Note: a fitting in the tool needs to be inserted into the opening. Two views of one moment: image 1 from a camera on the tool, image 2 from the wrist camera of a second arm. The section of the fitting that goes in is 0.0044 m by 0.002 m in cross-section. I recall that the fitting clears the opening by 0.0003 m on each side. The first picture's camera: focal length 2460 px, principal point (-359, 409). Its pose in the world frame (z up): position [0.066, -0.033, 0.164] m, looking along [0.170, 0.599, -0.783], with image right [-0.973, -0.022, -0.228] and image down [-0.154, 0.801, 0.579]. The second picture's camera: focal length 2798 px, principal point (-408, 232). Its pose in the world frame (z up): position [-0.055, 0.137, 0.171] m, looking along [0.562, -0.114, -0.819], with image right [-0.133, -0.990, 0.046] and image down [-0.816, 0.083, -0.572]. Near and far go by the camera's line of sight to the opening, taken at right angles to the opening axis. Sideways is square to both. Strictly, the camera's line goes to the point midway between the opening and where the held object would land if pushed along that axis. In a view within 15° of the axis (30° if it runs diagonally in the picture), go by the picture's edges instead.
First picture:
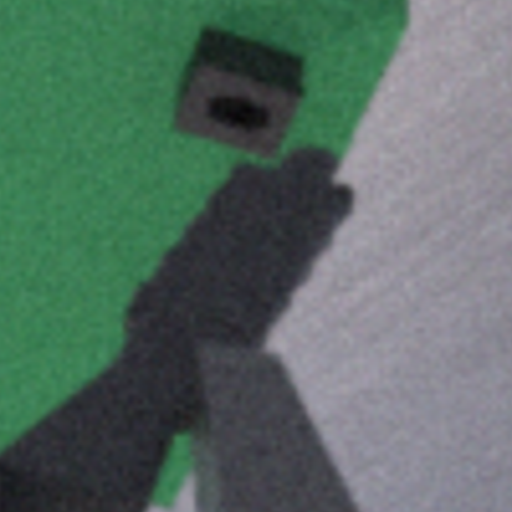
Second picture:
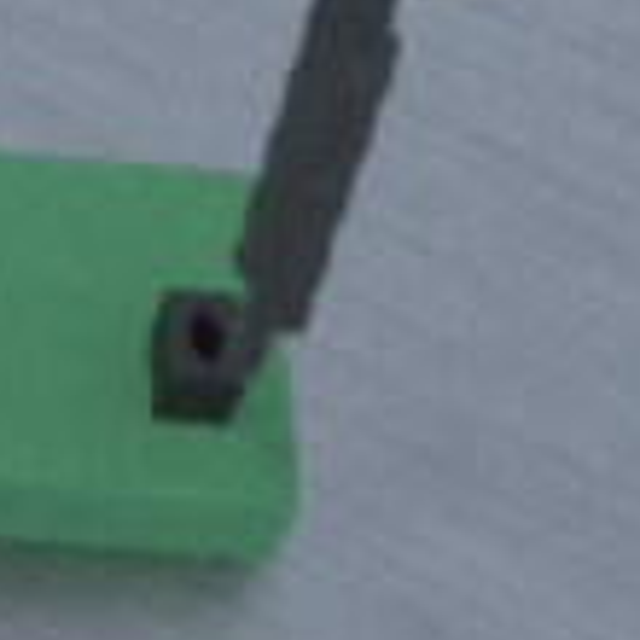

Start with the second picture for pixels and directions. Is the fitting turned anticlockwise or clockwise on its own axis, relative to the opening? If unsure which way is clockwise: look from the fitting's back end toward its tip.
Anticlockwise
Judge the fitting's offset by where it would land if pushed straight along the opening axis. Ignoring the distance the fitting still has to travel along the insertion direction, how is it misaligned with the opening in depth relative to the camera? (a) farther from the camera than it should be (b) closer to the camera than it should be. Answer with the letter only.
b
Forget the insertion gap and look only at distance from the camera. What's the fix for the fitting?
Move it away from the camera.
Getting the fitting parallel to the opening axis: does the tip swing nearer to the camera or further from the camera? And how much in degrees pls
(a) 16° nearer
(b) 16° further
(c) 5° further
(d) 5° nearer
b
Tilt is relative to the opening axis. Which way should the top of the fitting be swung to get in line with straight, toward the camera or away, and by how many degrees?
Toward the camera, 16°
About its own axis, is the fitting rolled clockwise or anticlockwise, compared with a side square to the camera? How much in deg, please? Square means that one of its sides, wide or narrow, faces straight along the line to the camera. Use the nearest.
Hard to tell from this view: probably between 14° anticlockwise and 45° anticlockwise. I'd look again from closer, or from another side.
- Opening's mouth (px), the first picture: (237, 113)
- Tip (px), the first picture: (314, 158)
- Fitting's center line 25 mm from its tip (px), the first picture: (219, 290)
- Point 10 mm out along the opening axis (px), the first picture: (232, 177)
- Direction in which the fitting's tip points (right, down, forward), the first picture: [0.47, -0.44, 0.76]
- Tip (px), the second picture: (246, 359)
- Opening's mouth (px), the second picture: (206, 334)
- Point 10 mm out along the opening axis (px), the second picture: (236, 263)
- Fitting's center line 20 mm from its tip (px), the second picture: (314, 153)
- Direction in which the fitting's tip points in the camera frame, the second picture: [-0.10, 0.77, 0.63]
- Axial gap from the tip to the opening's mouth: 6 mm
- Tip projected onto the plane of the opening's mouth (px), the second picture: (228, 398)
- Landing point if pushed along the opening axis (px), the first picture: (315, 121)
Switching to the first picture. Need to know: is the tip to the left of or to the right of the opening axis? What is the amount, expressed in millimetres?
6 mm right
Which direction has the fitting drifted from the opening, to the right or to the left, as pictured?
It has drifted to the right.
